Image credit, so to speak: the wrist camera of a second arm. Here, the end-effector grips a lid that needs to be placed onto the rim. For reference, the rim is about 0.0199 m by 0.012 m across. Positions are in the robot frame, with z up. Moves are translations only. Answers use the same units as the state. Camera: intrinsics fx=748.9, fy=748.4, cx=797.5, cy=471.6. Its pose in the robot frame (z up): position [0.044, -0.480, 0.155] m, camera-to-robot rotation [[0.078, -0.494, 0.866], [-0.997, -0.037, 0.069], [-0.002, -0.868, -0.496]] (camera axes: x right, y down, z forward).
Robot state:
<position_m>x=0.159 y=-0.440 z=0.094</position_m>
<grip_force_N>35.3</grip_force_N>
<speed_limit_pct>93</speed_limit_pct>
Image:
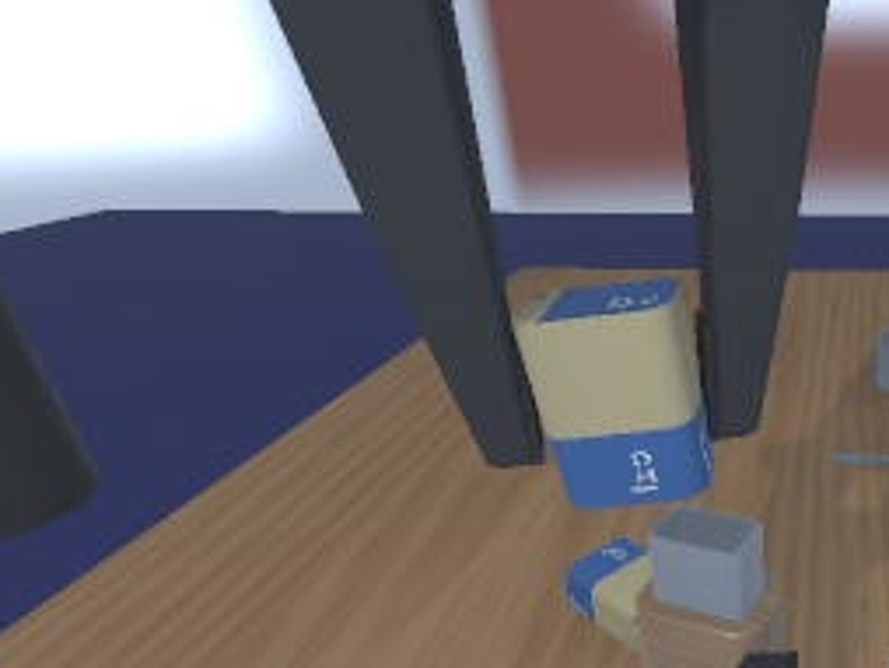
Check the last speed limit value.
93%
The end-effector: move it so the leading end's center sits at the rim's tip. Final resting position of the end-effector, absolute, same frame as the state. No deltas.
x=0.162 y=-0.450 z=0.082
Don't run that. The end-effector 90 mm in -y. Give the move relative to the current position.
x=0.000 y=-0.090 z=0.000
